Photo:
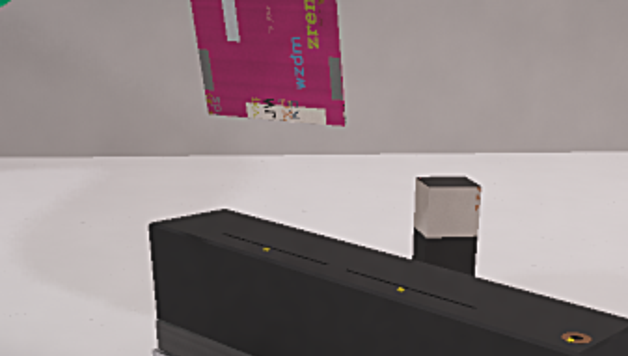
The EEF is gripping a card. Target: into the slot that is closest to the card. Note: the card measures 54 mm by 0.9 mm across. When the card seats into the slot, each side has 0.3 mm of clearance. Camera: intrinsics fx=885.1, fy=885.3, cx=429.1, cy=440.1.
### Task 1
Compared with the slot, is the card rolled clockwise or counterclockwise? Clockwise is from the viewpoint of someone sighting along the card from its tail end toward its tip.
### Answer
counterclockwise
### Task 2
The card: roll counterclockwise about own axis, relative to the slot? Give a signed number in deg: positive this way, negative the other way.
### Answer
15
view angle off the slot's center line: 75°
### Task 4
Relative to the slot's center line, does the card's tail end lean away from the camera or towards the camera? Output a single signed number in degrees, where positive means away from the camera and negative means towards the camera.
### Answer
-6
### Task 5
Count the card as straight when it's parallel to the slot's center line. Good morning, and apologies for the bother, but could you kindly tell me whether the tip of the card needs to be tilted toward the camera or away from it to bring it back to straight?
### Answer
Toward
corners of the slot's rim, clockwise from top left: (223, 234), (226, 233), (327, 263), (324, 264)
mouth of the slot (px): (273, 248)
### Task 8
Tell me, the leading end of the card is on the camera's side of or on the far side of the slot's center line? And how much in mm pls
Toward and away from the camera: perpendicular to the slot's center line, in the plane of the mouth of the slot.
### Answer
Hard to tell from this view: probably between 8.0 mm to the camera's side and 3.0 mm to the far side. I'd look again from closer, or from another side.
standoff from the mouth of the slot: 44.1 mm
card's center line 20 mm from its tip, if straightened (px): (273, 56)
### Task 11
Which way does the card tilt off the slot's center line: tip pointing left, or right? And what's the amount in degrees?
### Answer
5° right
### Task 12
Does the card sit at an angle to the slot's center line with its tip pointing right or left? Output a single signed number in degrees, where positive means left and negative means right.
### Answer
-5
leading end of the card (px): (275, 120)
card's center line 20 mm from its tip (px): (267, 57)
